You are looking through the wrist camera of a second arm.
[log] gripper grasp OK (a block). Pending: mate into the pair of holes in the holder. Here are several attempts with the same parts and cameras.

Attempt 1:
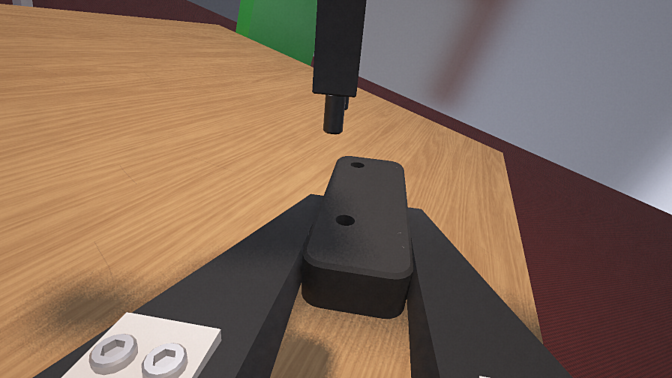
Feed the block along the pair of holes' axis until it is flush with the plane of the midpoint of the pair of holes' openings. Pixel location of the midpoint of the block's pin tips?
(332, 186)
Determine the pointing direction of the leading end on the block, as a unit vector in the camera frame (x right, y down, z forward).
[-0.09, 0.92, 0.37]
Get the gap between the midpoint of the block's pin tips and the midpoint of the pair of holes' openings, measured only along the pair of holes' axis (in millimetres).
26.7

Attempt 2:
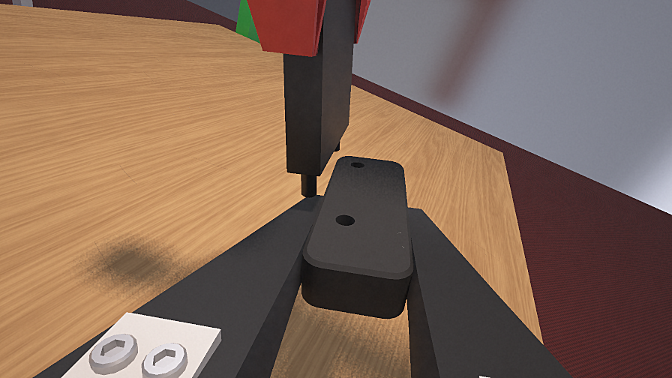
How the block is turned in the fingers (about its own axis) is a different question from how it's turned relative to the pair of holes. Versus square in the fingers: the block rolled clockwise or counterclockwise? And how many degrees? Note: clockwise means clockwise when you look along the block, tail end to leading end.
2° counterclockwise
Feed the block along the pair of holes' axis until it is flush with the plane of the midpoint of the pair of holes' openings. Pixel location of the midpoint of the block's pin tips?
(323, 172)
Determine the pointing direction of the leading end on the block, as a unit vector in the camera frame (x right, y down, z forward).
[-0.04, 0.89, 0.46]
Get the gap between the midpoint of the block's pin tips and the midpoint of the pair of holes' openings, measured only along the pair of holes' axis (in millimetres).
1.3

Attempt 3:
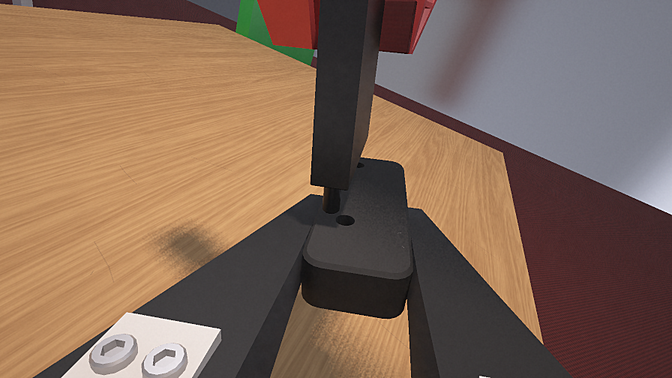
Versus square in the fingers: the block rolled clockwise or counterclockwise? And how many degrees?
24° counterclockwise
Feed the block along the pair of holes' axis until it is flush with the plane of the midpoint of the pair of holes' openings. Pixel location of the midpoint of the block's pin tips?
(342, 186)
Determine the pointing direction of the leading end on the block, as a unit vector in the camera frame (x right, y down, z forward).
[-0.08, 0.91, 0.41]
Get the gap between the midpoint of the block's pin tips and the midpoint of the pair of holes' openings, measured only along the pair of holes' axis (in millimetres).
1.5

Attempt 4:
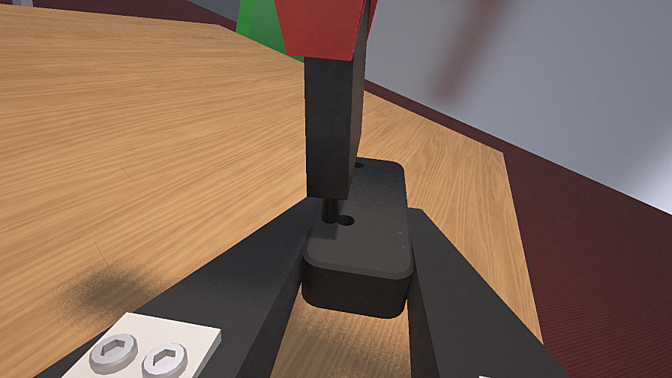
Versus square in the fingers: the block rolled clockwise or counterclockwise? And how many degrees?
0°
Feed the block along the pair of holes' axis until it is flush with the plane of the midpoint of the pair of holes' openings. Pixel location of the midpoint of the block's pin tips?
(338, 193)
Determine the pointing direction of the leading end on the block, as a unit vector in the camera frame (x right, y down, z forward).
[-0.02, 0.89, 0.45]
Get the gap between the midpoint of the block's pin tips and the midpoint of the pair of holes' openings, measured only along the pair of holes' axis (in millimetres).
2.9

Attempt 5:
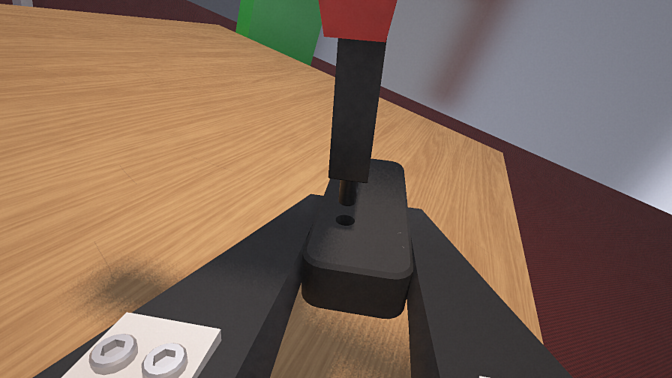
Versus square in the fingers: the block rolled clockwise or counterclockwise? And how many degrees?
0°
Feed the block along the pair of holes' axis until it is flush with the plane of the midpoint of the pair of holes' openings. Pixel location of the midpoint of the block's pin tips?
(352, 188)
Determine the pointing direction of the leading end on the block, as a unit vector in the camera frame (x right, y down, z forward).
[-0.07, 0.88, 0.46]
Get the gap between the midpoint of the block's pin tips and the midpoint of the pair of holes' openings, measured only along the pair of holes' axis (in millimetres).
6.6

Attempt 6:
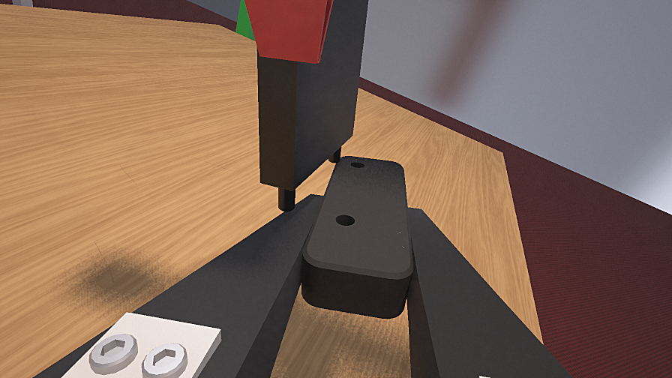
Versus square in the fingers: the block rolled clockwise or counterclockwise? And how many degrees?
11° clockwise
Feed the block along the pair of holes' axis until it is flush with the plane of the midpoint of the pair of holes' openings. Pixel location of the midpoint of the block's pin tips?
(313, 182)
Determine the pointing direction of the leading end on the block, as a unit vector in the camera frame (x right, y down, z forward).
[-0.09, 0.88, 0.46]
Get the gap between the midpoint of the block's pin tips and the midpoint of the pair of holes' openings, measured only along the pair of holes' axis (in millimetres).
0.4

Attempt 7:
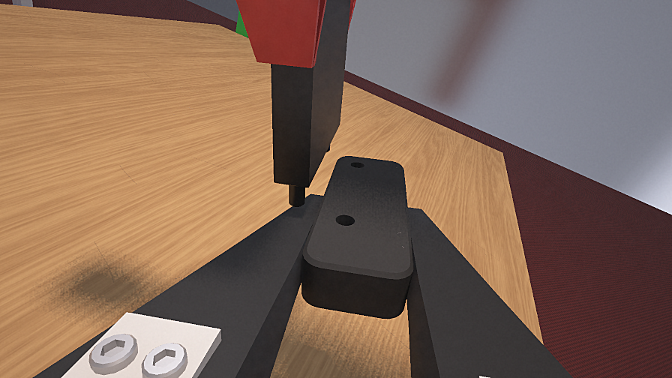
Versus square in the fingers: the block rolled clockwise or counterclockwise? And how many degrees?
2° clockwise
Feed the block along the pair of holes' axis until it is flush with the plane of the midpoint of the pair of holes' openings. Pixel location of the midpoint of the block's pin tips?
(312, 176)
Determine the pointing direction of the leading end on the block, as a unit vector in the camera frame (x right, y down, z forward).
[-0.08, 0.86, 0.51]
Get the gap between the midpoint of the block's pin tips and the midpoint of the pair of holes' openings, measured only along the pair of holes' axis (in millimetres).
1.5

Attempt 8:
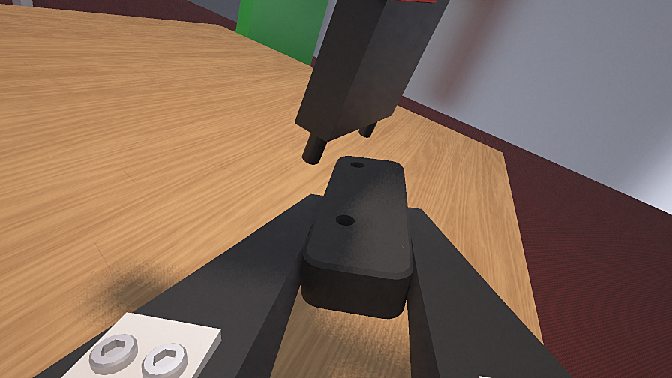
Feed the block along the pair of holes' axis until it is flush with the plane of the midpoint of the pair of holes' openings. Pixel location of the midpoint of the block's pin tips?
(337, 186)
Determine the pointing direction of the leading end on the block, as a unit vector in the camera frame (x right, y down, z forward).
[-0.37, 0.80, 0.48]
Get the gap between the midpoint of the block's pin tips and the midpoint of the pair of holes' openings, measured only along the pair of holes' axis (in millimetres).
16.6
